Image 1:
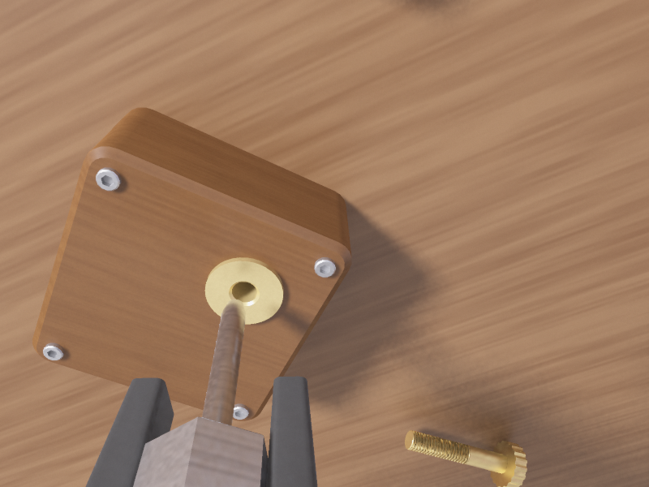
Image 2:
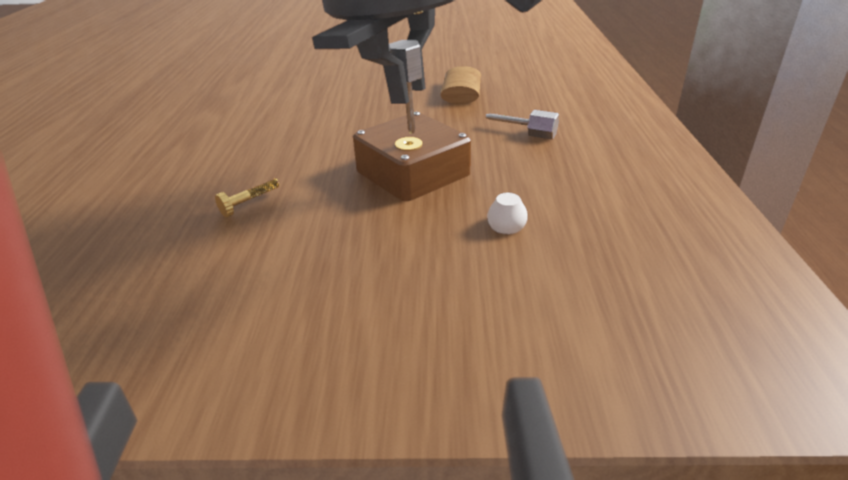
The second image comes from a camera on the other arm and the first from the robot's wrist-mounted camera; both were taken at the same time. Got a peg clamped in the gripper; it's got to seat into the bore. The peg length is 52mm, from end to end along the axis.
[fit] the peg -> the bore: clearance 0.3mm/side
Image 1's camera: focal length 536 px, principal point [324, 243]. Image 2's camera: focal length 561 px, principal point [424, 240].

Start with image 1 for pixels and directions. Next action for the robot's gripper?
Shift the peg 1.3 mm right and 1.9 mm away from the camera. Then guide it straight in.
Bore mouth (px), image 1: [244, 293]
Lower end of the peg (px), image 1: [235, 305]
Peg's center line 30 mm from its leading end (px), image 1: [214, 434]
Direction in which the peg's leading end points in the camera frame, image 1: [-0.04, -0.54, 0.84]
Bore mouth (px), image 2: [408, 143]
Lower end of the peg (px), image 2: [411, 132]
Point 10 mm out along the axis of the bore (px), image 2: [407, 127]
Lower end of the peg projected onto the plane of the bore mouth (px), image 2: [412, 143]
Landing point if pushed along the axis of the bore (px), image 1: [239, 285]

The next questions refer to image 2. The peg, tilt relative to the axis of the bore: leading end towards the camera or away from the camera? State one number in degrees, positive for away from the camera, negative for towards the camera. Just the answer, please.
0
